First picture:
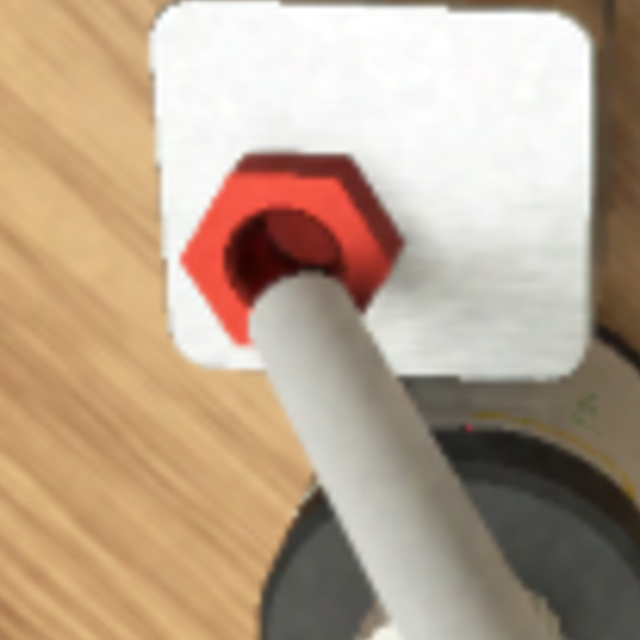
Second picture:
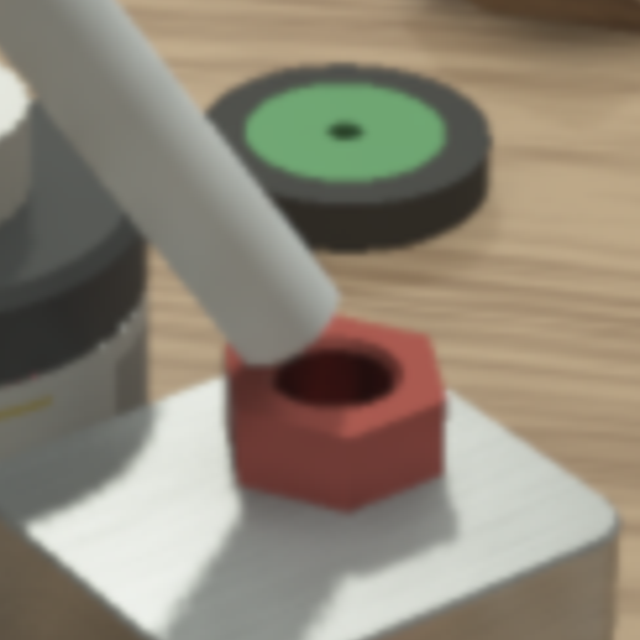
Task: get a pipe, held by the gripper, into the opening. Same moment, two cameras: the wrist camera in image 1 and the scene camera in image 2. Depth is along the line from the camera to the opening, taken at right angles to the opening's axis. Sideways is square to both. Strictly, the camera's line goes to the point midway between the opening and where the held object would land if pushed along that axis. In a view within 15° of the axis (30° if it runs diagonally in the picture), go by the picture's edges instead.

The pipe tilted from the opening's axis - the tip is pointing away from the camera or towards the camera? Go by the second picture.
away
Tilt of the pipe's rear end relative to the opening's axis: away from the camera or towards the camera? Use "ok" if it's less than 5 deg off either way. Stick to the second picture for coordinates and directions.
towards
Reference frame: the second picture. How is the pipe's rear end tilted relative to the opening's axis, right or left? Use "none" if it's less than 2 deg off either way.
left
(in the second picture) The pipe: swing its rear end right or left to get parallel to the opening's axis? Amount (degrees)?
right, 31.9 deg
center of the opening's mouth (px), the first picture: (284, 264)
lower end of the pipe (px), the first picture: (300, 318)
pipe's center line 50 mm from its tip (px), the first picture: (437, 569)
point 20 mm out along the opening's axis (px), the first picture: (248, 322)
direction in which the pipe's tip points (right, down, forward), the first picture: [-0.45, -0.53, 0.72]
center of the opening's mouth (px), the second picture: (334, 372)
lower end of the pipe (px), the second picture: (286, 321)
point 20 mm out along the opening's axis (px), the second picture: (336, 226)
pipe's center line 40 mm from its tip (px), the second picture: (103, 84)
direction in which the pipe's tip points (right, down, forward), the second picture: [0.54, 0.69, 0.47]
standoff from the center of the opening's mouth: 0.0055 m
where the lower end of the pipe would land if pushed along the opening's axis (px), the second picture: (286, 360)
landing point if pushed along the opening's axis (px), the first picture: (308, 302)
